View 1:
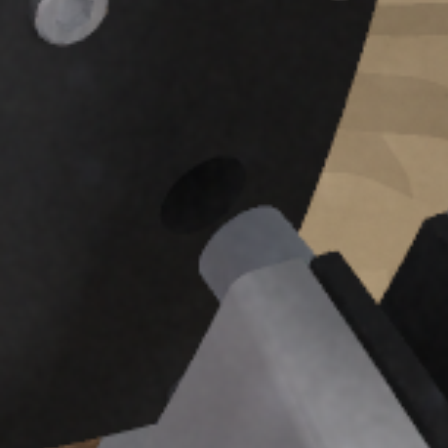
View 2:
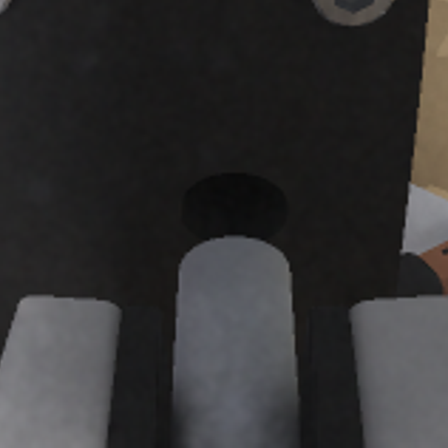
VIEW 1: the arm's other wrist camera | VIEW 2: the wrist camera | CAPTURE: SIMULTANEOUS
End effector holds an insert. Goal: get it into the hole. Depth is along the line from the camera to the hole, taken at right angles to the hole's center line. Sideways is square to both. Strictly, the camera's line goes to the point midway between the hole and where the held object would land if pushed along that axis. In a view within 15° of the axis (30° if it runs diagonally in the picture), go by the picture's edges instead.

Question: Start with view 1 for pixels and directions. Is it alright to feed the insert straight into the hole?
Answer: Yes. It's lined up and straight, so push it straight in.

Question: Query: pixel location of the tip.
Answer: (241, 244)

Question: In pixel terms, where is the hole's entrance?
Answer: (203, 196)

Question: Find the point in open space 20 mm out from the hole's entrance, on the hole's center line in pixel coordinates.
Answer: (318, 349)

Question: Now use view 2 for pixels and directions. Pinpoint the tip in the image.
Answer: (234, 273)

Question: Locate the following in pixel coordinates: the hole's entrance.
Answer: (234, 211)

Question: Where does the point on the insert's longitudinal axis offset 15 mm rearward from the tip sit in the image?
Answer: (235, 434)

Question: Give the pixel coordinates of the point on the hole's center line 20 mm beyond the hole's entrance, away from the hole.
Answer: (234, 410)

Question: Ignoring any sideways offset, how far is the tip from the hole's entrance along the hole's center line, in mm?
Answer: 7.0 mm

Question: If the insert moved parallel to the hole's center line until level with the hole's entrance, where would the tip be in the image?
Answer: (234, 210)

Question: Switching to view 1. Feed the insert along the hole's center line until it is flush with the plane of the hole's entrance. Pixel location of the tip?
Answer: (204, 195)
